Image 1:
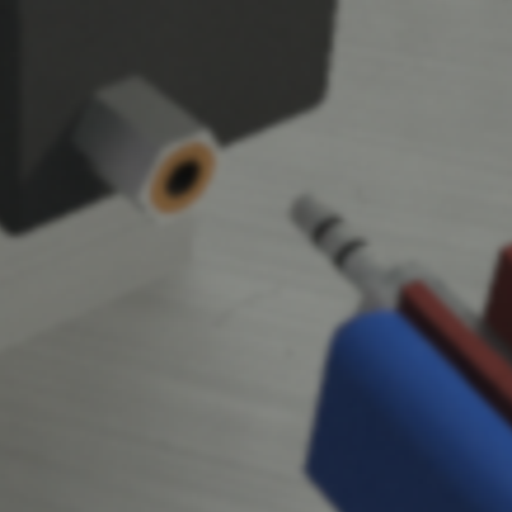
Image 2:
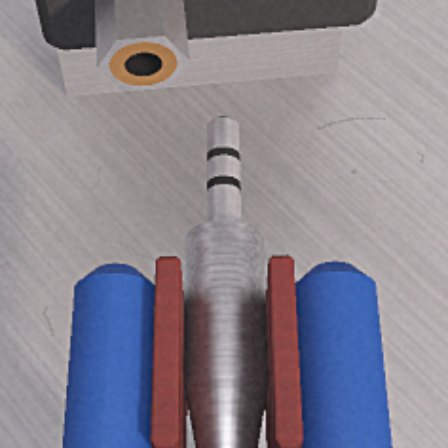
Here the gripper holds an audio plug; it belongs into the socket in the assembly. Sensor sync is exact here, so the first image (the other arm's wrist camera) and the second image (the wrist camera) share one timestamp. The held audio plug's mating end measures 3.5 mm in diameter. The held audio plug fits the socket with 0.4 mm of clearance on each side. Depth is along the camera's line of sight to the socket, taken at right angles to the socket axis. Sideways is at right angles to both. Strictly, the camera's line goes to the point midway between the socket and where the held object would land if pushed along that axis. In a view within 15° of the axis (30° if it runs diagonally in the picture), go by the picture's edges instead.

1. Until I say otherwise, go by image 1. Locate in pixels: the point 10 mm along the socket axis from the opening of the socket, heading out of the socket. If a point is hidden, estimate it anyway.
[250, 233]

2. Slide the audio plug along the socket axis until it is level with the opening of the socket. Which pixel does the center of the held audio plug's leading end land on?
[249, 164]

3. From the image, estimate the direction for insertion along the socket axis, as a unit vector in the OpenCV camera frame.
[-0.51, -0.54, 0.67]

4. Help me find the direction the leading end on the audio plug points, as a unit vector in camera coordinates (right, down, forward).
[-0.43, -0.61, 0.66]

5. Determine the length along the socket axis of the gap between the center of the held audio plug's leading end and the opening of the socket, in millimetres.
7.5 mm

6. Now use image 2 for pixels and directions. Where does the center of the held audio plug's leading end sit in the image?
[222, 122]

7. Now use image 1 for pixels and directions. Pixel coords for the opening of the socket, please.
[182, 178]

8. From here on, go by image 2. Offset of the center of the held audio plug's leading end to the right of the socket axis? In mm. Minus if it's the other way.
8.1

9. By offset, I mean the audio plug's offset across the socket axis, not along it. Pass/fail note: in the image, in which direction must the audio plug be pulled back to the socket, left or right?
Left

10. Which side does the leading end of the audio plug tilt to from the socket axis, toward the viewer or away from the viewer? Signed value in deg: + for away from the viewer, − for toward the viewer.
-3.3

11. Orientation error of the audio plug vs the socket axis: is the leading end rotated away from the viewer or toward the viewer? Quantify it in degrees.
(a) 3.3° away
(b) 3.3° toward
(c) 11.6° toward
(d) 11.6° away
b

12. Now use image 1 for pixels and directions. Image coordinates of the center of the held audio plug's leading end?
[300, 204]

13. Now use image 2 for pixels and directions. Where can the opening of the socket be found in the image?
[143, 64]

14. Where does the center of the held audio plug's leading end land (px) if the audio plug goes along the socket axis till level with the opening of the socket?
[216, 68]

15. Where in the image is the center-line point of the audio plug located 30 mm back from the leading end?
[226, 394]

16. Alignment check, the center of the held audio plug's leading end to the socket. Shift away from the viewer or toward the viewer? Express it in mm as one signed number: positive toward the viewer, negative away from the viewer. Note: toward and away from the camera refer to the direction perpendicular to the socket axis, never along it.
2.0

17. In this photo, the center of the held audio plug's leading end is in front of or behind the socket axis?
behind

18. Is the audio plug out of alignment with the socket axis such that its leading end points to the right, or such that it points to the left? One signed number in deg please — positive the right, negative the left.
5.3

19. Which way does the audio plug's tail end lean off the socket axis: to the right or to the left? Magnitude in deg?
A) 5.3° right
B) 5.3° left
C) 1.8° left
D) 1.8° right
B

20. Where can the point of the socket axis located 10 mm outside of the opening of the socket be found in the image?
[148, 137]

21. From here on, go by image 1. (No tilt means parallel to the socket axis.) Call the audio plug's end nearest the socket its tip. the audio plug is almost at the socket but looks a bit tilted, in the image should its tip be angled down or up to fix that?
its tip should be angled down.

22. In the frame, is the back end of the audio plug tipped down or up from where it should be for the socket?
down
